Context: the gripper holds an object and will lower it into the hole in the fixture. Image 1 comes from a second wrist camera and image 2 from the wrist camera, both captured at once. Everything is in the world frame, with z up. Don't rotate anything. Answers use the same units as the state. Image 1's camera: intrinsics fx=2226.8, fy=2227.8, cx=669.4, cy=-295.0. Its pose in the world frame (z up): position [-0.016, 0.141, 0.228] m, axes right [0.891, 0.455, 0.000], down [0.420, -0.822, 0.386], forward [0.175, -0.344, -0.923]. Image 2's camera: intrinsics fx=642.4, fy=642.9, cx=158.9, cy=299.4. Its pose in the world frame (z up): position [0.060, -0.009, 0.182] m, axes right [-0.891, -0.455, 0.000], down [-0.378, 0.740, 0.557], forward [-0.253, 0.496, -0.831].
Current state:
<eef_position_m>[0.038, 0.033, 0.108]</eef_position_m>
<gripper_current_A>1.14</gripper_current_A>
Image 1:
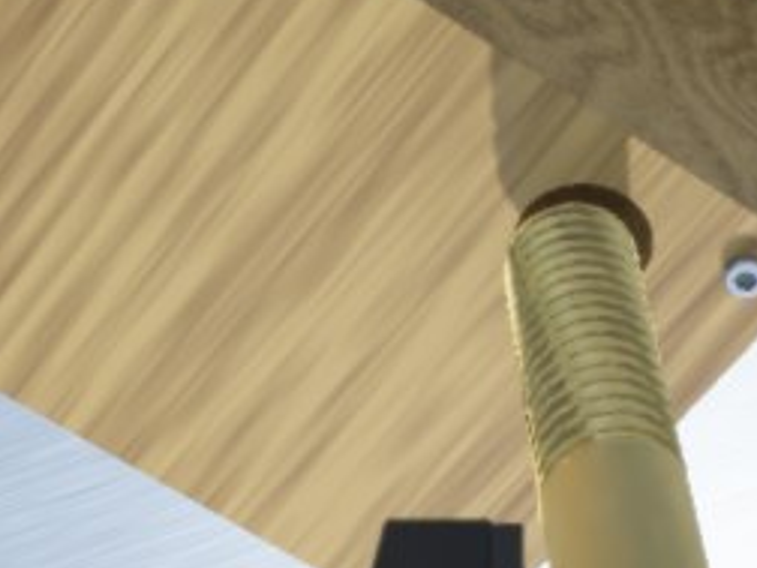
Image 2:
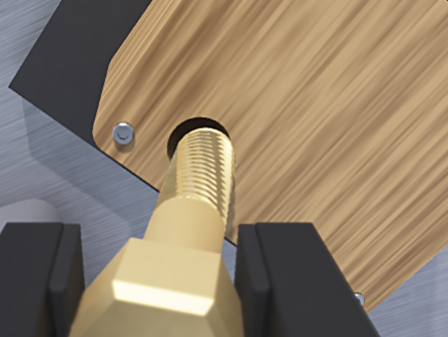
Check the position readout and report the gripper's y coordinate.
0.033 m
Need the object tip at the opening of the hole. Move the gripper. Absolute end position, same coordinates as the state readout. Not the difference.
[0.039, 0.033, 0.105]
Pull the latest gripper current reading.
1.14 A
